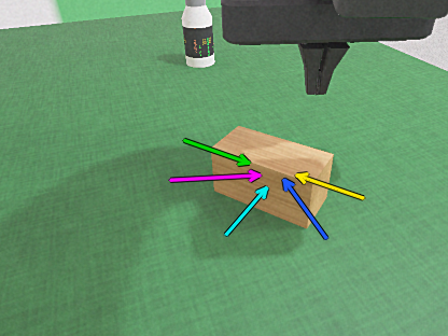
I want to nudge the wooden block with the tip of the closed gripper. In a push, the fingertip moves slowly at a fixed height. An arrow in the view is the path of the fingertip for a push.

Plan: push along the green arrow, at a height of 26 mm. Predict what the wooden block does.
It slides along with almost no turn.
